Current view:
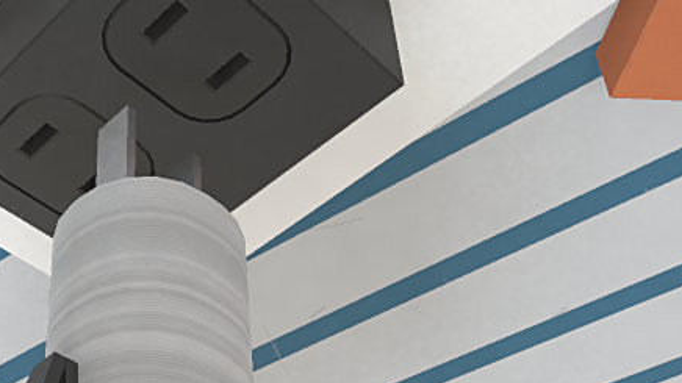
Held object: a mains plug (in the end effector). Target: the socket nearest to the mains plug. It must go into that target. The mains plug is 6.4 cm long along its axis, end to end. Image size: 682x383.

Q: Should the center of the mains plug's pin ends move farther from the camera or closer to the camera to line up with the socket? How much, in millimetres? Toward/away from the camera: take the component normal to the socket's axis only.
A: 6.1 mm closer
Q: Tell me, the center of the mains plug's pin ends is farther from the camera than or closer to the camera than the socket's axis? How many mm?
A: 6.1 mm farther
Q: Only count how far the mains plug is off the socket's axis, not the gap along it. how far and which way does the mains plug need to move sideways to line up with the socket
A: 7.1 mm right
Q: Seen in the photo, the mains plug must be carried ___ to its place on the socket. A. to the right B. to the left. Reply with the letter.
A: A
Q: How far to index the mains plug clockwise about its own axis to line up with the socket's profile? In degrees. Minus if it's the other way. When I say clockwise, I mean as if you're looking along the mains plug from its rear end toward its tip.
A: 0
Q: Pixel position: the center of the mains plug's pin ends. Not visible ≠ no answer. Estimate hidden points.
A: (150, 142)
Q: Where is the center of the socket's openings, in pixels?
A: (197, 48)
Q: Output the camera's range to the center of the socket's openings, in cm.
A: 17.2 cm
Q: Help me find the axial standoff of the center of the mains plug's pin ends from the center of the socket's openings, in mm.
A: 12.8
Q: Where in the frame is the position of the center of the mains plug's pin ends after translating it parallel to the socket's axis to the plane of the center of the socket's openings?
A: (150, 84)
